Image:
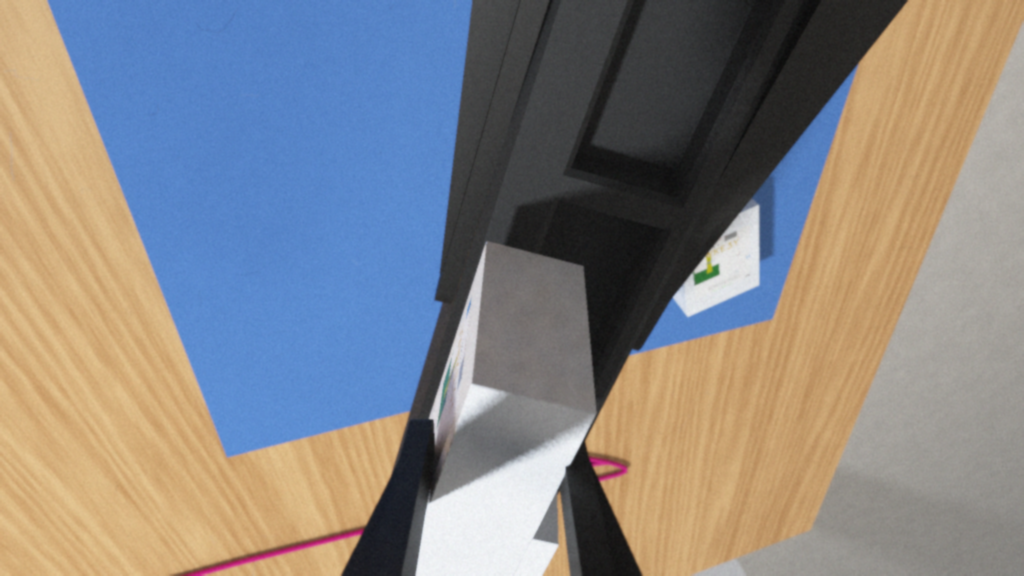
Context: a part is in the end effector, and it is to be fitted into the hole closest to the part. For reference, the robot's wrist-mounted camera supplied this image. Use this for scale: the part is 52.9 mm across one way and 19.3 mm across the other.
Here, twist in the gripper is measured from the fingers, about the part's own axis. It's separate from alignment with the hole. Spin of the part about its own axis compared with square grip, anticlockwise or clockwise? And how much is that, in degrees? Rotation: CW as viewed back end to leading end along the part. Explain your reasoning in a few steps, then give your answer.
Across its leading end, its midline runs from [453, 342] to [541, 363]
Square in the fingers, that would run from [452, 352] to [543, 354]
So it's rolled about 16° clockwise
Answer: 16° clockwise
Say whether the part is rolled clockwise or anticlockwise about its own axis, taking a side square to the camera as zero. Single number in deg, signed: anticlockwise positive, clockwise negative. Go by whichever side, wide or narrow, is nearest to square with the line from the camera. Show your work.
Across its leading end, its midline runs from [453, 342] to [541, 363]
Square to the camera, that would run from [452, 350] to [543, 356]
So it's rolled about 13° clockwise
Answer: -13
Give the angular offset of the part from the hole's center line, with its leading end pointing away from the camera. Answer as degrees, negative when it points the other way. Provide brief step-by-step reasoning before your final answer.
Leading end at [497, 353]
30 mm back along its center line: [490, 463]
If it were straight, that would be at [490, 463]
The difference has a component of 0.3 px further from the camera
At about 3.79 px/mm, that's 0.3 / 3.79 = 0.1 mm
Its back end leans asin(0.1 / 30) = 0° that way
Answer: 0
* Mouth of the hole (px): [567, 322]
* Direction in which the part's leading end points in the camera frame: [0.03, -0.58, 0.81]
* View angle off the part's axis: 41°
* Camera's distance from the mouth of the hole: 16.5 cm
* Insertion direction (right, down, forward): [0.03, -0.58, 0.81]
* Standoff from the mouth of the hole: 10.6 mm
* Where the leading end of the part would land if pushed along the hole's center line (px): [499, 322]
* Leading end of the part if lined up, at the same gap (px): [568, 354]
